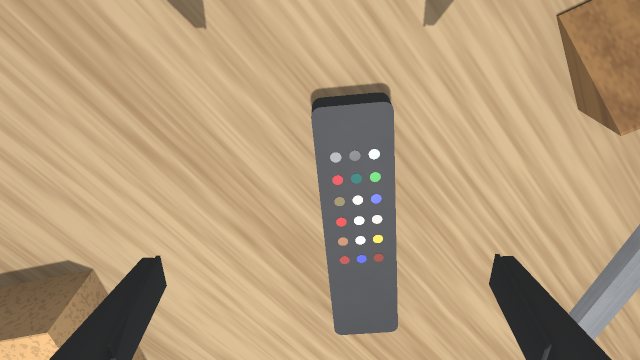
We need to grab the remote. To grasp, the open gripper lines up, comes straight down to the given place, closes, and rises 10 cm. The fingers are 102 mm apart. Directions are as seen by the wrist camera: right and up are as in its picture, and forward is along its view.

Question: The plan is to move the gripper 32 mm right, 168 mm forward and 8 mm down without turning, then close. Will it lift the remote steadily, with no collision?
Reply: Yes

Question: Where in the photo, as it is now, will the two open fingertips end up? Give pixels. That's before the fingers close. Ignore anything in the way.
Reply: (296, 231) and (443, 231)

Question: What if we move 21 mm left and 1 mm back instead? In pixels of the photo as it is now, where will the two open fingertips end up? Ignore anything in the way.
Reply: (95, 271) and (425, 270)

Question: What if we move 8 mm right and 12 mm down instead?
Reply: (188, 308) and (516, 308)
